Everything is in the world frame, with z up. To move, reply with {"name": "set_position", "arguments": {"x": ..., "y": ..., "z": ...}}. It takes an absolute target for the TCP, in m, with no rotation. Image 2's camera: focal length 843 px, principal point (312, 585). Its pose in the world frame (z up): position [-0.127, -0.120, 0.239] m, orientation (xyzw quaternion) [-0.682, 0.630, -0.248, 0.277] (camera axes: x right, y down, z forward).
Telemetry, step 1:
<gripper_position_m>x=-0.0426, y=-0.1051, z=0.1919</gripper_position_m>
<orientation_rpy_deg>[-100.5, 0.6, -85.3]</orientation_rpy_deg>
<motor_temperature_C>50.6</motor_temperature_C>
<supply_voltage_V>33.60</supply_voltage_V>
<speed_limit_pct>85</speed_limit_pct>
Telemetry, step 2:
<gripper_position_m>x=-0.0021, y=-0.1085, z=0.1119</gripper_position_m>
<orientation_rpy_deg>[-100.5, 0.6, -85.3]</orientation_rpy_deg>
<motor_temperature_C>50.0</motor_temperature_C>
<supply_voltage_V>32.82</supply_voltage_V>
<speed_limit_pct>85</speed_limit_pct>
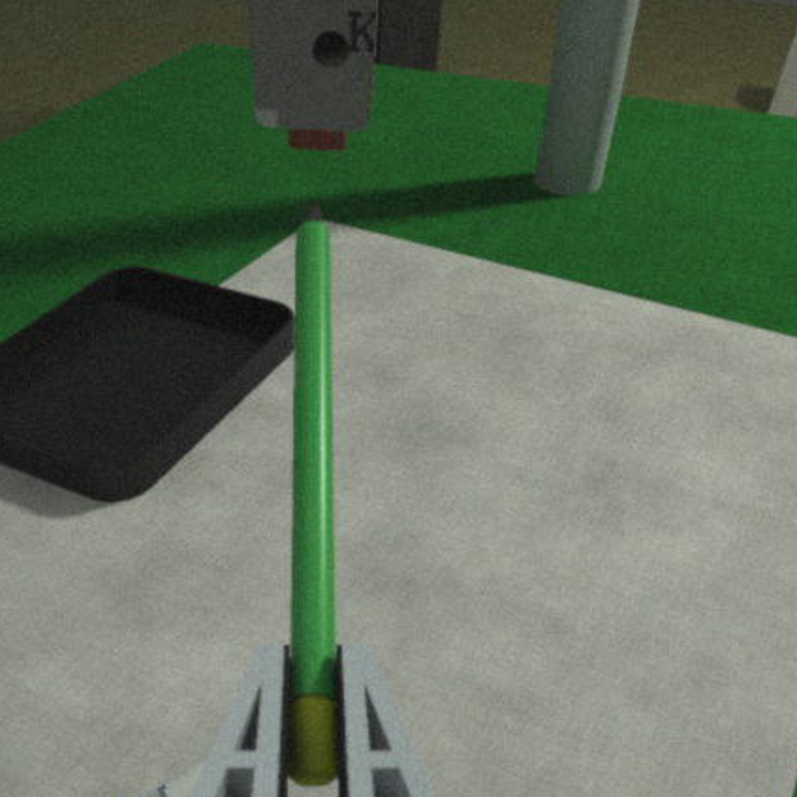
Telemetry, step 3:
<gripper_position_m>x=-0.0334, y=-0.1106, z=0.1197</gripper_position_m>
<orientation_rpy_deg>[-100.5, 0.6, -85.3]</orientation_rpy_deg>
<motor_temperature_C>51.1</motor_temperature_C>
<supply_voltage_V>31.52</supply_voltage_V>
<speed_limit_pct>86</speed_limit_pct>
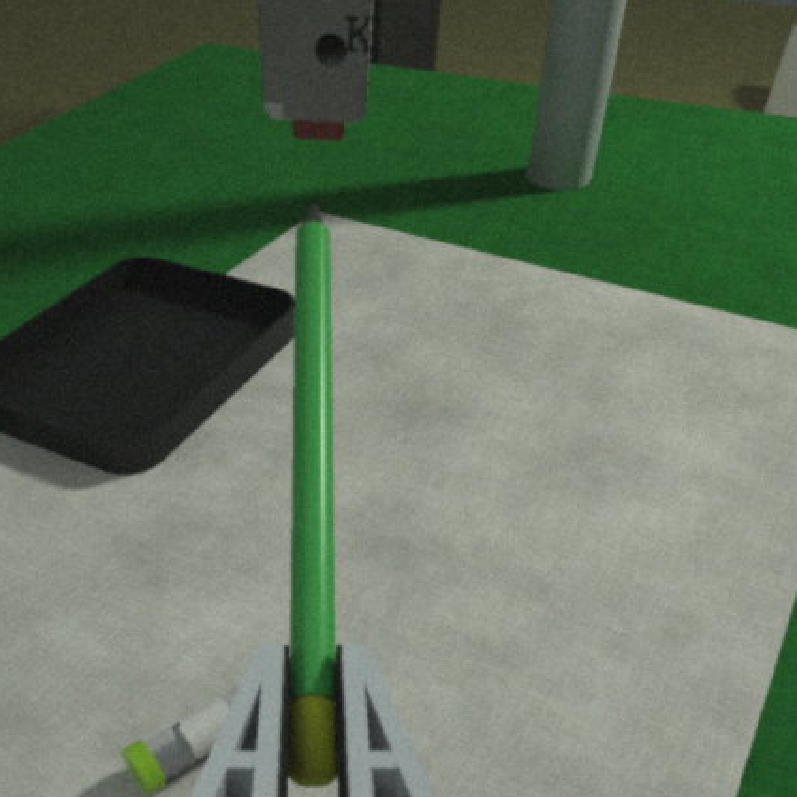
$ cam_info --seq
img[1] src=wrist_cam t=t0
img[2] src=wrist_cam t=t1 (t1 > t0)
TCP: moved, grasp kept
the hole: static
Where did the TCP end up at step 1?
x=-0.0426, y=-0.1051, z=0.1919
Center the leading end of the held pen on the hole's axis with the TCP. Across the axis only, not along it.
{"name": "set_position", "arguments": {"x": -0.0345, "y": -0.1112, "z": 0.1241}}
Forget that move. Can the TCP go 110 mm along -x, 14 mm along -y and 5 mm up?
{"name": "set_position", "arguments": {"x": -0.1434, "y": -0.1246, "z": 0.1247}}
